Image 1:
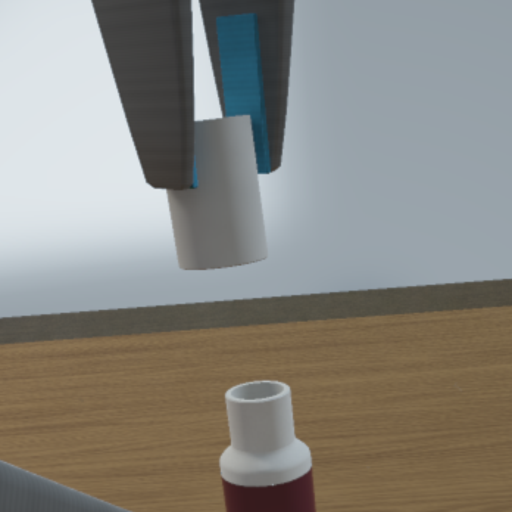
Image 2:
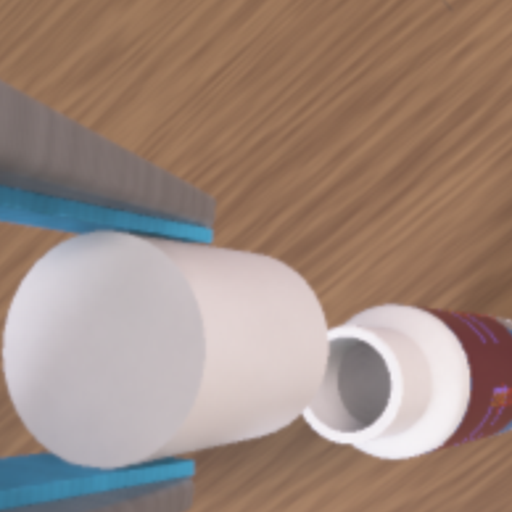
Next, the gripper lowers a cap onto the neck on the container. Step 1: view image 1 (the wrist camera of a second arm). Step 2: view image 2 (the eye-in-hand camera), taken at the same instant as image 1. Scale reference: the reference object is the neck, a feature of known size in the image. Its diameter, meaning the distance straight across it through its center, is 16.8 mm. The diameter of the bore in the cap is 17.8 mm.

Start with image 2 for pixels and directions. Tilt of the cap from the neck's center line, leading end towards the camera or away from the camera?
away

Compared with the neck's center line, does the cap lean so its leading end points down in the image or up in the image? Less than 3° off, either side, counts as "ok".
ok

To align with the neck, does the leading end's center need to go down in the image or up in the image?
down

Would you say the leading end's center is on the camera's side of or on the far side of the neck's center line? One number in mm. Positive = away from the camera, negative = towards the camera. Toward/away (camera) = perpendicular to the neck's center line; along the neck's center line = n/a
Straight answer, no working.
-1
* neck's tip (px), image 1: (257,390)
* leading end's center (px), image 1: (223,261)
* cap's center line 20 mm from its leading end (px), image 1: (210,172)
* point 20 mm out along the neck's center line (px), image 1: (248,313)
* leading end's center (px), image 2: (243,344)
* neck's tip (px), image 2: (346,384)
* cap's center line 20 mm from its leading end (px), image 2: (160,346)
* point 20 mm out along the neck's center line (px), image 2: (286,388)
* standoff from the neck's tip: 34 mm
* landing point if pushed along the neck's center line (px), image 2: (352,345)
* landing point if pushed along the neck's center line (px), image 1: (240,396)
